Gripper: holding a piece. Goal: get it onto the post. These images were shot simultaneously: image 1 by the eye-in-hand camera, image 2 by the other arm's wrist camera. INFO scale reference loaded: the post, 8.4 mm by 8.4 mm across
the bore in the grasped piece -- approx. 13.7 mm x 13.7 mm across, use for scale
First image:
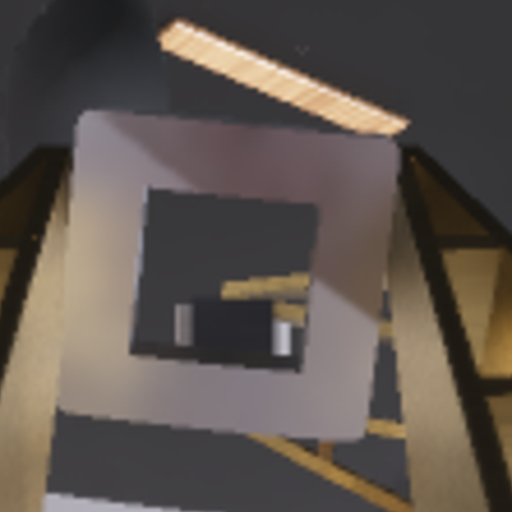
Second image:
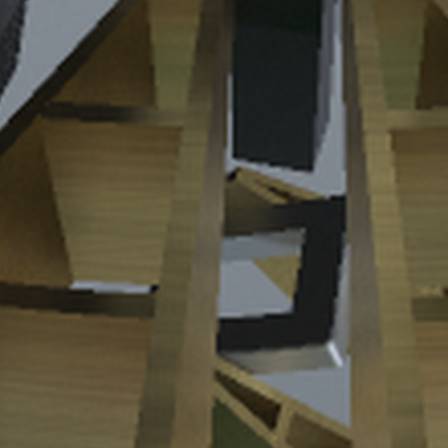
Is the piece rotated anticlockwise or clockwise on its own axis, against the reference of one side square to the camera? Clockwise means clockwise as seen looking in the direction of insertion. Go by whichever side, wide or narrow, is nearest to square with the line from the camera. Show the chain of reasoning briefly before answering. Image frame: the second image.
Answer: Across its leading end, its midline runs from (149, 283) to (343, 262)
Square to the camera, that would run from (149, 317) to (335, 229)
So it's rolled about 29° anticlockwise
Final answer: anticlockwise
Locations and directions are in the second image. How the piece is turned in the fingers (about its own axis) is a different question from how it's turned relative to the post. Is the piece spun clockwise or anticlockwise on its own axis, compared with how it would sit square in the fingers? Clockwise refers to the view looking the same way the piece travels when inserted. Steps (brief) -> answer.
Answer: Across its leading end, its midline runs from (149, 283) to (343, 262)
Square in the fingers, that would run from (152, 276) to (342, 270)
So it's rolled about 6° clockwise
Final answer: clockwise
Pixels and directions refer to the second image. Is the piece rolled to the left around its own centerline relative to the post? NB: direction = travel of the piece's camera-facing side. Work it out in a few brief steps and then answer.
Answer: Across its leading end, its midline runs from (149, 283) to (343, 262)
Matched to the post, that would run from (152, 276) to (342, 270)
So it's rolled about 6° to the right
Final answer: no
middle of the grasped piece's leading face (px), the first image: (225, 269)
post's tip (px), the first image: (232, 338)
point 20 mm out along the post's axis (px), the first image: (233, 323)
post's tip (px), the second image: (281, 140)
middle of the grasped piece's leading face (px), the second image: (243, 274)
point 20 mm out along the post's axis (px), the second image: (276, 261)
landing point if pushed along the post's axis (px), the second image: (245, 129)
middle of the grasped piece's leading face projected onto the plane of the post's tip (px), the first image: (225, 298)
